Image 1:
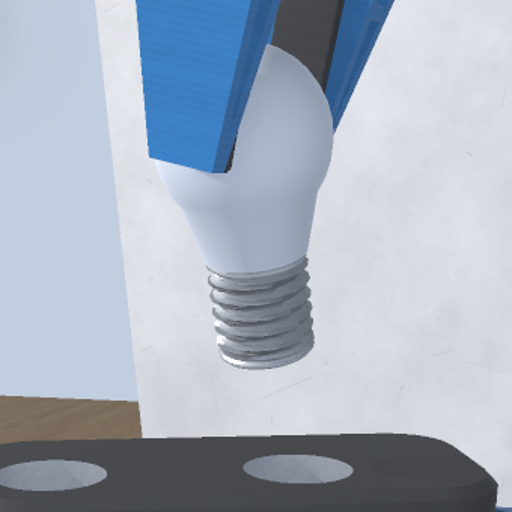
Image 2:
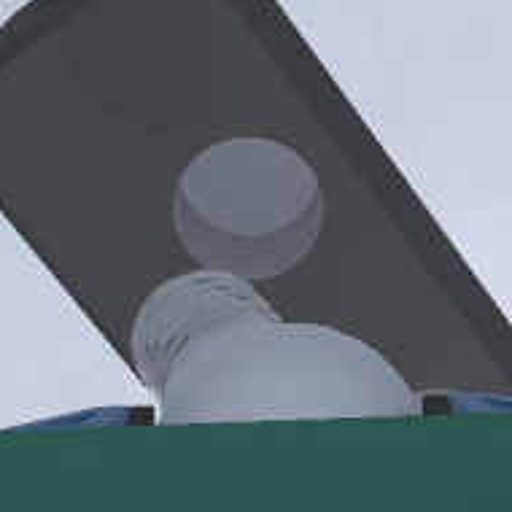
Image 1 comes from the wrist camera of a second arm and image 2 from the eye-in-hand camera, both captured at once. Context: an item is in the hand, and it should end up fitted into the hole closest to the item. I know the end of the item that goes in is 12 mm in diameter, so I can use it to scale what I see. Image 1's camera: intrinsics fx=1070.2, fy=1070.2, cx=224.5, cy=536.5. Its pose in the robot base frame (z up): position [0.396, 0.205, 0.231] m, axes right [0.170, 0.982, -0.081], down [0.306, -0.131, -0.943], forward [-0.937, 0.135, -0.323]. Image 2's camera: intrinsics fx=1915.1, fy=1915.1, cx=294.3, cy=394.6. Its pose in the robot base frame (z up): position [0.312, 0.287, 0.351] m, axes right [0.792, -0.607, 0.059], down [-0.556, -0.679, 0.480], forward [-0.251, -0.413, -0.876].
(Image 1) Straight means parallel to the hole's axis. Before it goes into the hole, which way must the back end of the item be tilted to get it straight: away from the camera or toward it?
The back end must be tilted 15° away from the camera.

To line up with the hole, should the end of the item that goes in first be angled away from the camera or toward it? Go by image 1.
toward

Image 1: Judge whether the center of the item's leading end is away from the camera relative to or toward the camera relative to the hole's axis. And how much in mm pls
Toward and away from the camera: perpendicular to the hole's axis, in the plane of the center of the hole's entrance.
Away, 6 mm

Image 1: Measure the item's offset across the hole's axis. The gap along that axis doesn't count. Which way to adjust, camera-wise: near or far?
Near.

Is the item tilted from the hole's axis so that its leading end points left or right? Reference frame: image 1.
Right

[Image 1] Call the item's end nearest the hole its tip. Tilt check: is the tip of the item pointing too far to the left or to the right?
right

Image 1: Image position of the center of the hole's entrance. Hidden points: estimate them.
[297, 468]

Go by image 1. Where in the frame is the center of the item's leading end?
[266, 349]

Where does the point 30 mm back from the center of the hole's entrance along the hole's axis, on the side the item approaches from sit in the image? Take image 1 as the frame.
[306, 204]

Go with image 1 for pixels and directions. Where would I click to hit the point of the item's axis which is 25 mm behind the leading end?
[242, 136]

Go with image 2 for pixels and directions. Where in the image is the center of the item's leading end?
[198, 335]

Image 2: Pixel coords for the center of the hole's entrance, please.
[248, 209]

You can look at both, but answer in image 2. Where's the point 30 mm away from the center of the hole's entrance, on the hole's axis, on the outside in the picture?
[246, 341]

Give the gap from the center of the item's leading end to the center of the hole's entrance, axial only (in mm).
13 mm

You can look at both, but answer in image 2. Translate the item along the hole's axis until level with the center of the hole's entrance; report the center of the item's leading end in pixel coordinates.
[202, 279]

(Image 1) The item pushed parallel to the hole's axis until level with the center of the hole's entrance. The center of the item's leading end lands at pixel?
[264, 454]
